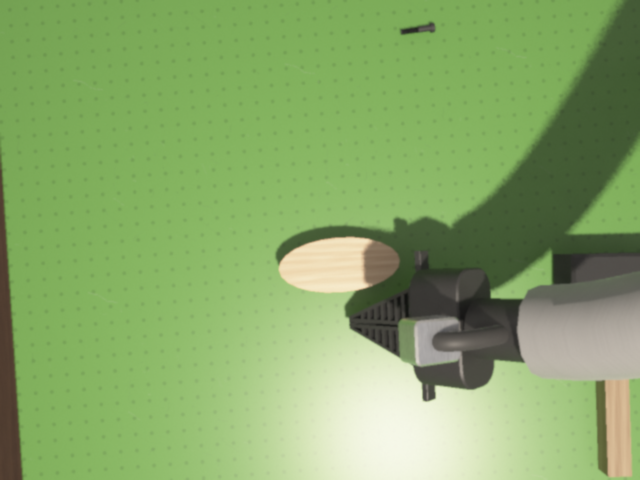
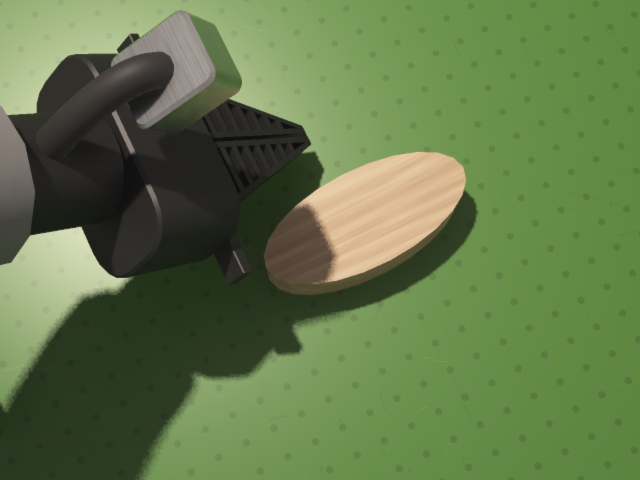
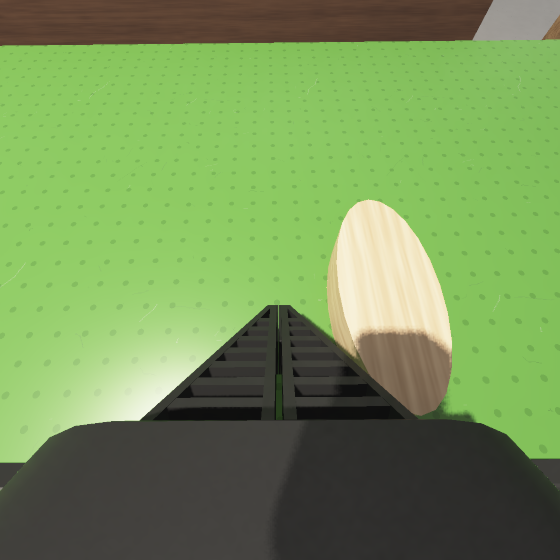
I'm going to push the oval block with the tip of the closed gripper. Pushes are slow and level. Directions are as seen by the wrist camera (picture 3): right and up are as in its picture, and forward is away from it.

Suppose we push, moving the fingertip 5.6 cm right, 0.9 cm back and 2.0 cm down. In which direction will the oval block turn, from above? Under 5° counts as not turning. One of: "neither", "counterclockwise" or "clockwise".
counterclockwise
